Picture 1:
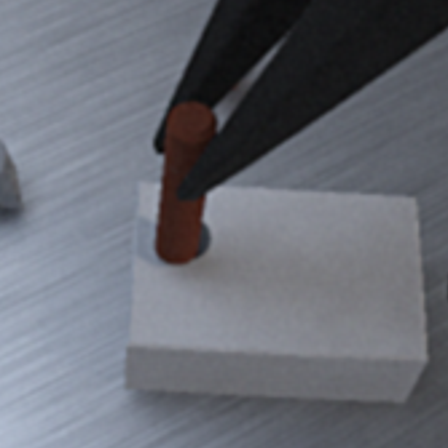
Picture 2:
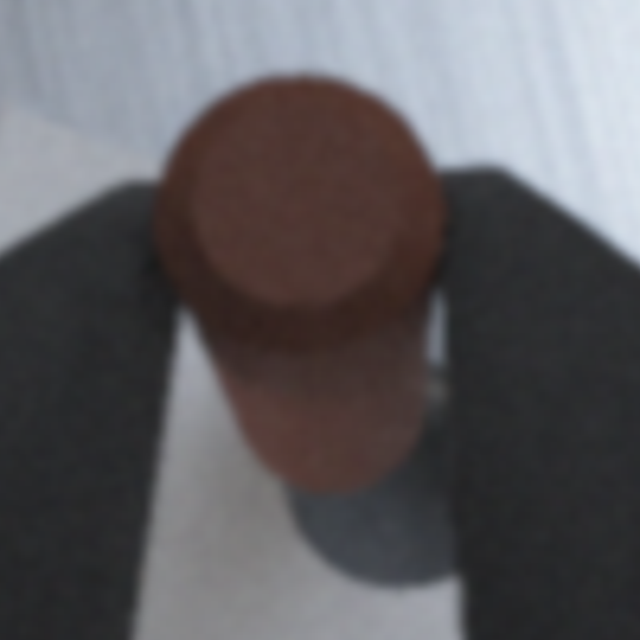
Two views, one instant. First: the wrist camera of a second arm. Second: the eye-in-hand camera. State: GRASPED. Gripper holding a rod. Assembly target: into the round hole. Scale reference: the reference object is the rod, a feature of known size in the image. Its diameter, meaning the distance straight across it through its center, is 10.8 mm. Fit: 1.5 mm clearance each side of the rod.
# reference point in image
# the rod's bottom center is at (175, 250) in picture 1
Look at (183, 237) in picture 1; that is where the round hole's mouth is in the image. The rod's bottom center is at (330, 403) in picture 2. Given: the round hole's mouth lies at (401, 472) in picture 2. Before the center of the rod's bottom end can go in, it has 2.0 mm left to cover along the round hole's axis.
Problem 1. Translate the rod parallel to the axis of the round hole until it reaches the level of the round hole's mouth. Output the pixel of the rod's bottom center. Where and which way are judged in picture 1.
(175, 254)
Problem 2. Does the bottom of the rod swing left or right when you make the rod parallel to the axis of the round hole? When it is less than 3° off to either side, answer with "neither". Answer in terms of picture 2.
neither
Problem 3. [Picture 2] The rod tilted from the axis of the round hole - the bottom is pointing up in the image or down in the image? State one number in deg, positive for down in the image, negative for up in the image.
-2
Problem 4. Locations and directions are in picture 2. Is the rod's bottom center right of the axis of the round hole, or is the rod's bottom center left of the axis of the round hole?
Left
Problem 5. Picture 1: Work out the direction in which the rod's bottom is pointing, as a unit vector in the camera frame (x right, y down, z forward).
[0.00, 0.57, 0.82]
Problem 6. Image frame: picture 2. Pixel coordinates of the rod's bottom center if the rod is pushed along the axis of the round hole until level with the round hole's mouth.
(332, 408)
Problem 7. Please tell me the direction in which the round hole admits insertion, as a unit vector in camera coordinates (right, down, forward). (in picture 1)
[0.02, 0.55, 0.83]
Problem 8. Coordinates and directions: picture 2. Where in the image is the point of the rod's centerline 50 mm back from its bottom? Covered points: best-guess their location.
(300, 220)
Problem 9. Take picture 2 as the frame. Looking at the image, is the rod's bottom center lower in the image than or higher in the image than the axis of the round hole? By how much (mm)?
Higher, 4 mm
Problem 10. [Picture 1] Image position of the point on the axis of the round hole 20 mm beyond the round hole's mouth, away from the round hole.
(188, 193)
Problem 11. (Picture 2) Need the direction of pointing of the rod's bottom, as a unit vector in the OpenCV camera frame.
[0.00, 0.32, 0.95]
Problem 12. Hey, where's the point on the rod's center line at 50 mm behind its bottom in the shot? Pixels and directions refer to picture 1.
(192, 126)
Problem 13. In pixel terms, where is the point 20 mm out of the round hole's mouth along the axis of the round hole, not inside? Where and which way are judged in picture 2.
(396, 413)
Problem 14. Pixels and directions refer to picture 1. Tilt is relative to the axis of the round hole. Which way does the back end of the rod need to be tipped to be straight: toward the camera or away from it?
The back end needs to be tipped toward the camera.
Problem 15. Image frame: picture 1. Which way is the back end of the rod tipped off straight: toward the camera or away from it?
The back end is tipped away from the camera.
